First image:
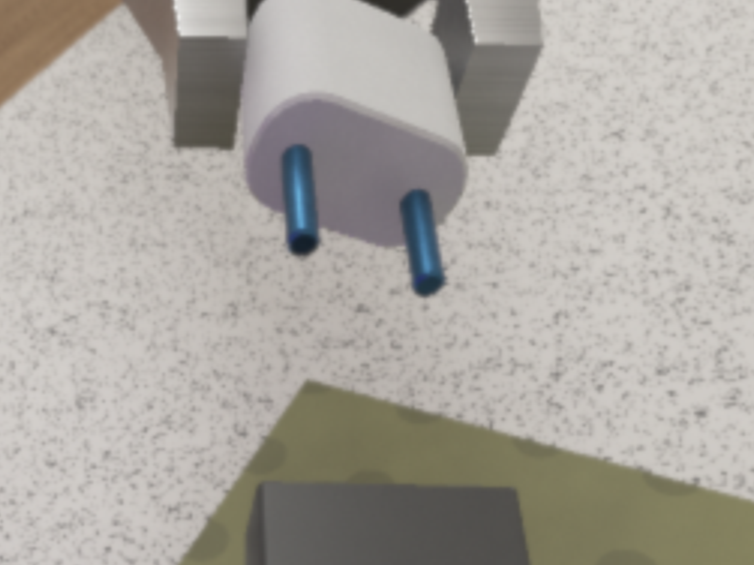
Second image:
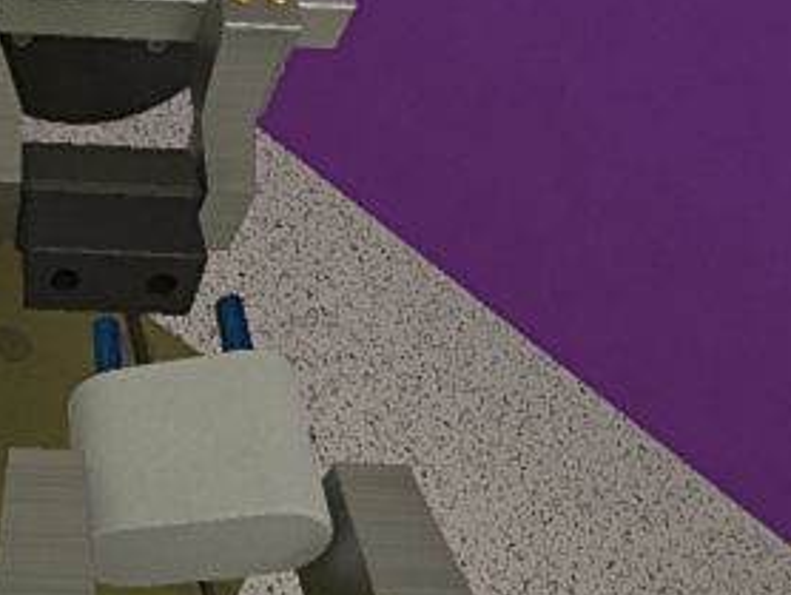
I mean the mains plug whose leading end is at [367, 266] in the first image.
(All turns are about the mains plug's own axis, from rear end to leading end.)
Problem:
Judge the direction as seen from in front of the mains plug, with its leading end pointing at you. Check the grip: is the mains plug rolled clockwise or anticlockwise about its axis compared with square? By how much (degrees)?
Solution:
18° clockwise
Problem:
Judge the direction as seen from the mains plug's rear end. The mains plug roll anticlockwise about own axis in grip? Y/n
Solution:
yes
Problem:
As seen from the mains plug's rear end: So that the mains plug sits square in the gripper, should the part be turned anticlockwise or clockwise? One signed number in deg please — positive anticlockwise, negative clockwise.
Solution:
-18
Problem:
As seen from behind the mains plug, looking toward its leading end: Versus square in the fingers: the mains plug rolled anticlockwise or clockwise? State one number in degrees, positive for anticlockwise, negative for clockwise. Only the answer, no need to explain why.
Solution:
18
